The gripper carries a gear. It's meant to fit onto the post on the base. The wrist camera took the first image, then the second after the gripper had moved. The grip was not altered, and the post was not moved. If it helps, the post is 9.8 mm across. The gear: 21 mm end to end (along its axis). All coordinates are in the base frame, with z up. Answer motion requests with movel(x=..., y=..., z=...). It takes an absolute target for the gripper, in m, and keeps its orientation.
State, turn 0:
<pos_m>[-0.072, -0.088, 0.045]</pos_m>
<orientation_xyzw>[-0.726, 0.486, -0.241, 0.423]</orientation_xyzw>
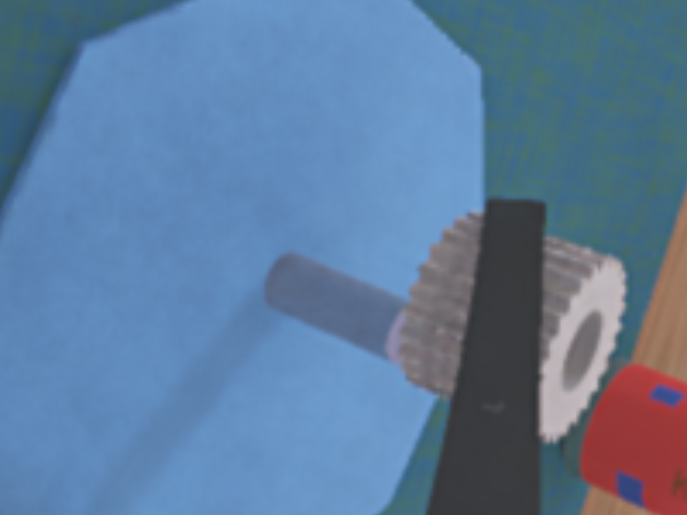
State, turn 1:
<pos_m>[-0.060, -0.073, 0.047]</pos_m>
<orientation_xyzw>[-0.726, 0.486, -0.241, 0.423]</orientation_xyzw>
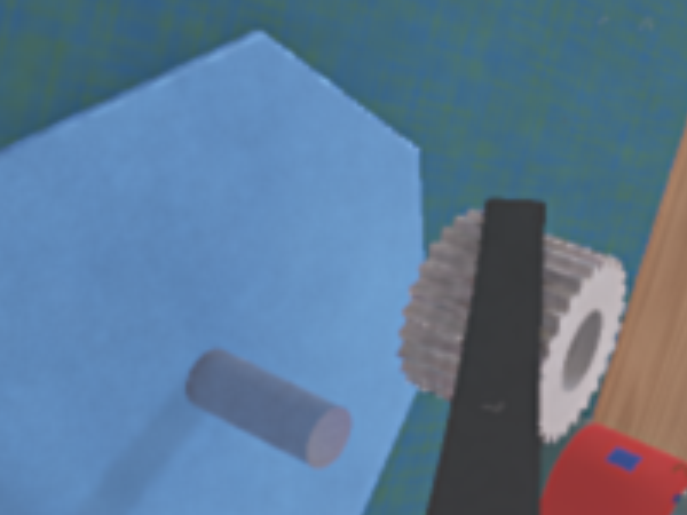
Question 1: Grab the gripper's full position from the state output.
[-0.060, -0.073, 0.047]

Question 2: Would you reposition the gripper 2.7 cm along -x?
movel(x=-0.087, y=-0.073, z=0.047)

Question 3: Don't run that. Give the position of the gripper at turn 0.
[-0.072, -0.088, 0.045]
